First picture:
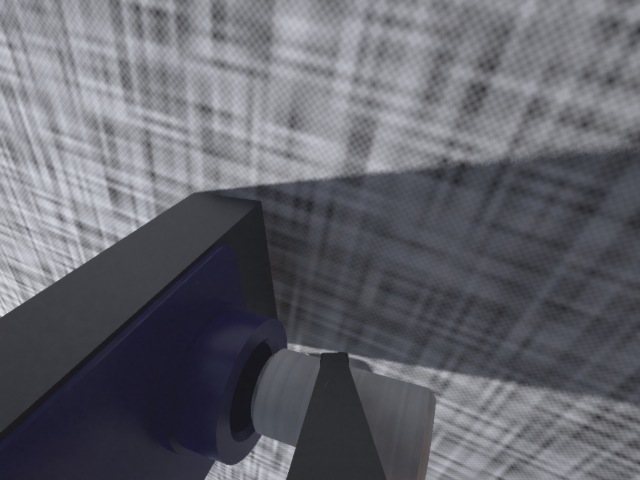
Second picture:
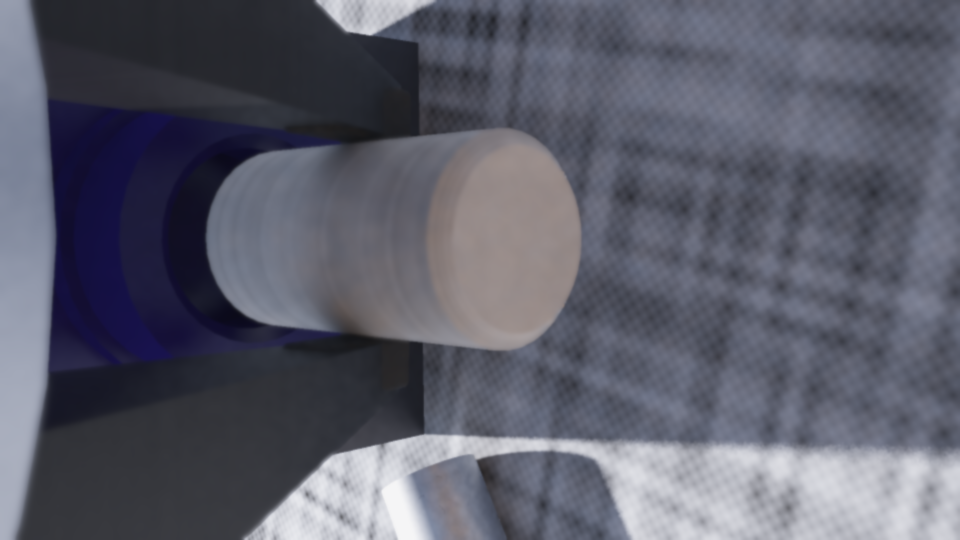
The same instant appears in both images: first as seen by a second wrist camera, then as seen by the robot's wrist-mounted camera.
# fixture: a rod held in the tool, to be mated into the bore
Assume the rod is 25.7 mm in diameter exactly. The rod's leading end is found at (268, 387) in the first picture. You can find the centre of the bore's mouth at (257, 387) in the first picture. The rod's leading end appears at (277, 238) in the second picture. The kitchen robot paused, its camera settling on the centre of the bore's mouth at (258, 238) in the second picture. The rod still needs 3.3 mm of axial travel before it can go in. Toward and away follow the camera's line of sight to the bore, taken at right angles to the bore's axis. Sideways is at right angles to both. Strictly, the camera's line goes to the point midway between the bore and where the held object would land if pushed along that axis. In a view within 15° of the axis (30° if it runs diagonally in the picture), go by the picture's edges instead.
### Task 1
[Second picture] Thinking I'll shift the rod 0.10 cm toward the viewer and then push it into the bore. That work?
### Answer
Yes. It's already straight, so go ahead.

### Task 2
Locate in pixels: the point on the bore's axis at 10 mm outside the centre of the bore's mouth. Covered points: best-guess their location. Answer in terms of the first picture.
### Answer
(286, 396)

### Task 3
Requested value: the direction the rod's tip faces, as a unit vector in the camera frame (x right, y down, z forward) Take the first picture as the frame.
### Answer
[-0.94, -0.15, 0.32]

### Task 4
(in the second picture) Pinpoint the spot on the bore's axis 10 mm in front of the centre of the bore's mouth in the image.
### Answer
(297, 238)

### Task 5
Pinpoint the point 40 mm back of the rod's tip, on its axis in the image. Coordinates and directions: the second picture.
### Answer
(464, 239)

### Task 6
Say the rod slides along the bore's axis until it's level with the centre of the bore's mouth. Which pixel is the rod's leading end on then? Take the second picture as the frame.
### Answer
(264, 238)

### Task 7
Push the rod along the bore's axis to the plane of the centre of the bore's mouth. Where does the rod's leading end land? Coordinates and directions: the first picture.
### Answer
(259, 385)
